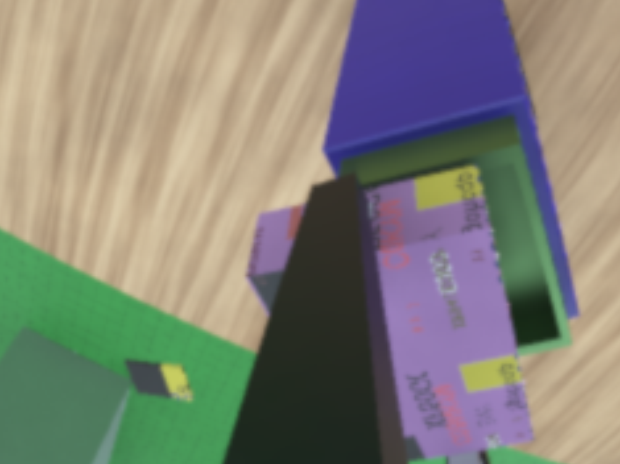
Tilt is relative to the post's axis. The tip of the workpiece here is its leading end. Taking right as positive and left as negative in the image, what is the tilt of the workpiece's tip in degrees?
-4°

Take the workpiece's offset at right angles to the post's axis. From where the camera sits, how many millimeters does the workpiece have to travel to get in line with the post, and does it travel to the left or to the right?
11.6 mm, to the right

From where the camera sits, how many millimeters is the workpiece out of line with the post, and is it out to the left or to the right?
11.6 mm, to the left

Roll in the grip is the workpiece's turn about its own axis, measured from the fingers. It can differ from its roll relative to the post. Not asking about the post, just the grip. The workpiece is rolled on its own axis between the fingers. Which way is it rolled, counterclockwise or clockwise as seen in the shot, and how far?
Clockwise, 5°

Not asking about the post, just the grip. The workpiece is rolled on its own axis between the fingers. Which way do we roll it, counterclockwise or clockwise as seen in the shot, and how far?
Counterclockwise, 5°

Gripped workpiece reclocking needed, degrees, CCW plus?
+5°

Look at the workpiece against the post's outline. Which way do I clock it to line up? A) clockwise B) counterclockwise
B
